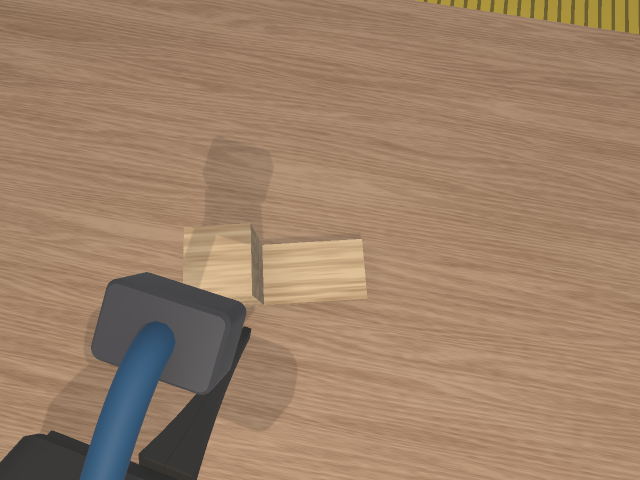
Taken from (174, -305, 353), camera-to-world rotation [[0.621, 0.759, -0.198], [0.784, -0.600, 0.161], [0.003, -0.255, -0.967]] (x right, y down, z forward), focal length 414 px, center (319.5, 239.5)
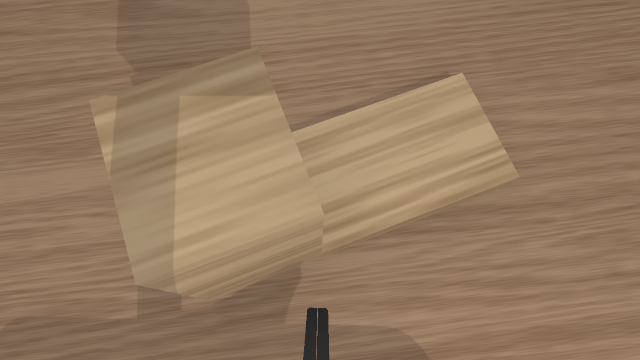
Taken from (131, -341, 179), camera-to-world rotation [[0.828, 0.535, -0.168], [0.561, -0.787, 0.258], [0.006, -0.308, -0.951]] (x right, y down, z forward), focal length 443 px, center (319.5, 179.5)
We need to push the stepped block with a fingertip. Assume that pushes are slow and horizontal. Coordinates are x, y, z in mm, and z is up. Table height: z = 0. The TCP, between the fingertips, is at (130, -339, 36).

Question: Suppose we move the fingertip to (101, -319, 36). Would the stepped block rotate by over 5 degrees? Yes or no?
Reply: No

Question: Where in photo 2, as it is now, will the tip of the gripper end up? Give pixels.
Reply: (280, 213)

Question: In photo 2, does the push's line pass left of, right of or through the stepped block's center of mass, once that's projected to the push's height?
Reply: Through it

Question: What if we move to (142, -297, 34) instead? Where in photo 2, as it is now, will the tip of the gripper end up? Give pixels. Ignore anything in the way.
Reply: (417, 227)

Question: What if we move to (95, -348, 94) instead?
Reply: (141, 244)

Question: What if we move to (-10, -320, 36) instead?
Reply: (37, 53)

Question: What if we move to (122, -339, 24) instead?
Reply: (297, 303)

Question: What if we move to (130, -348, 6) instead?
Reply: (303, 339)

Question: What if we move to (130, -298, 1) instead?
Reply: (374, 229)
